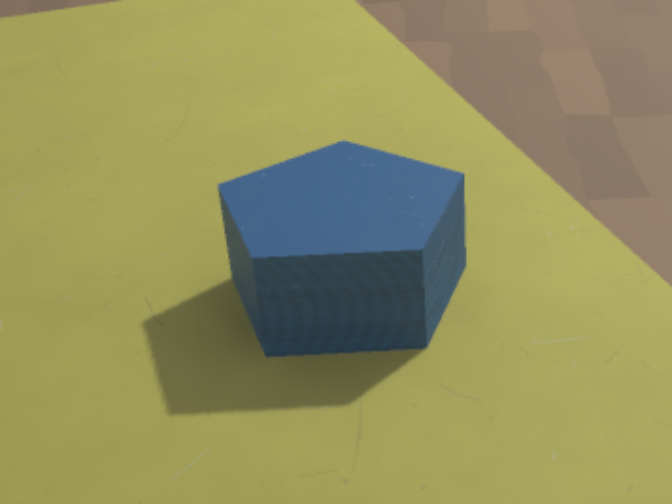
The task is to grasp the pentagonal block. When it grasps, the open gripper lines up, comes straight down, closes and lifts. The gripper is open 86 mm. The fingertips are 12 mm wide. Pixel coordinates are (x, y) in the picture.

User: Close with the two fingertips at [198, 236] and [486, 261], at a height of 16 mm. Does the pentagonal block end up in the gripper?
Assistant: Yes.
